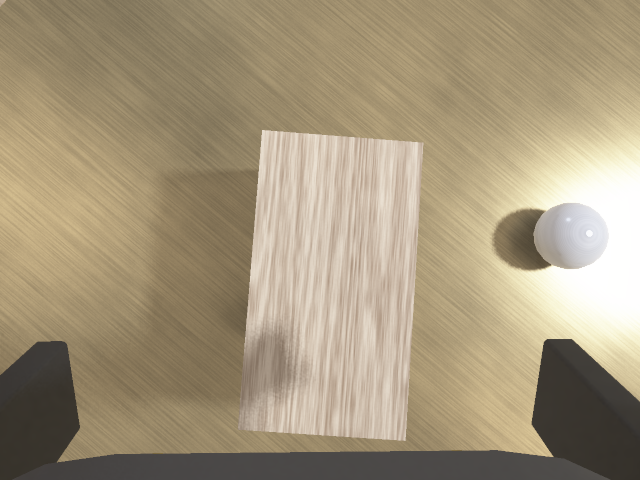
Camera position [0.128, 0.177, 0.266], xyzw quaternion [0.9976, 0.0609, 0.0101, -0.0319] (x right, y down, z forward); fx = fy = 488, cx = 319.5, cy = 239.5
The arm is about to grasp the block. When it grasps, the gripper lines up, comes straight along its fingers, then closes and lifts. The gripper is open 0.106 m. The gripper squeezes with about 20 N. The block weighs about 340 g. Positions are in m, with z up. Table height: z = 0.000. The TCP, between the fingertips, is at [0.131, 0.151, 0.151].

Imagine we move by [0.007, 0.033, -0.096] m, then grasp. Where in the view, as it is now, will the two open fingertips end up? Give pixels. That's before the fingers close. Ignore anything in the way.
[211, 257] and [456, 257]

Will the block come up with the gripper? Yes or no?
Yes

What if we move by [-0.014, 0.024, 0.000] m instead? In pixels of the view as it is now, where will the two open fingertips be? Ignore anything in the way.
[32, 272] and [486, 271]

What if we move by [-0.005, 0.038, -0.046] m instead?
[144, 232] and [465, 232]
